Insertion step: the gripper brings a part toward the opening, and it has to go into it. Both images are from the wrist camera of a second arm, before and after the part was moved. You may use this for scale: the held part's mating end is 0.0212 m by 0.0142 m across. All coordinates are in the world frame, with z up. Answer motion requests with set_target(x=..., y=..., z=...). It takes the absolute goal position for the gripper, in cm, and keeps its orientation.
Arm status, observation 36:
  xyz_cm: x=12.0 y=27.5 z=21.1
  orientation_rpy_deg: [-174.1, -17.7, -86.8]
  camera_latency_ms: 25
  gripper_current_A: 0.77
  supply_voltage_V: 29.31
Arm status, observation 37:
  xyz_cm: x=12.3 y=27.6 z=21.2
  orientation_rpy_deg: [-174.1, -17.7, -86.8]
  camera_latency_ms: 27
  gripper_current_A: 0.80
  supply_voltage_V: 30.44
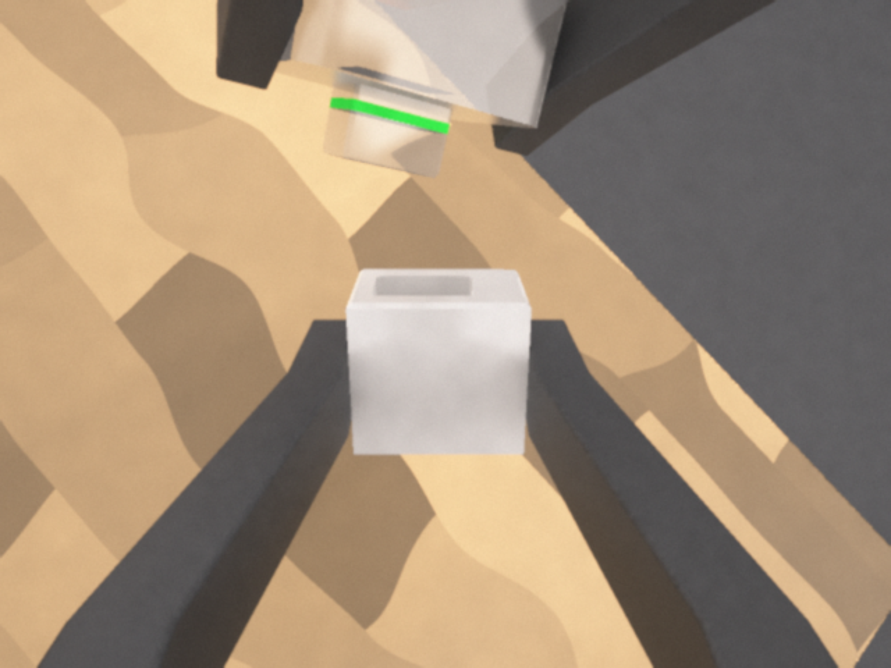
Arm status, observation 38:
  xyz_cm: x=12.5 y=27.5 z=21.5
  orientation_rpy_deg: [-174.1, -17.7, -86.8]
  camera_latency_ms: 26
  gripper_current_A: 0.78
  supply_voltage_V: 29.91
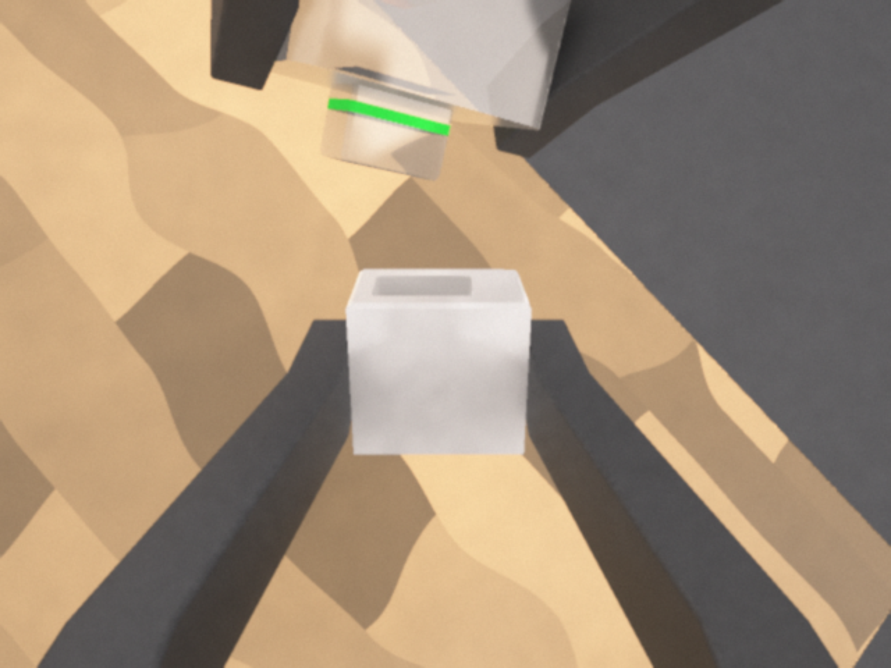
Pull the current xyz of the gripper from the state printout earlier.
x=12.5 y=27.5 z=21.5
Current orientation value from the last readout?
[-174.1, -17.7, -86.8]
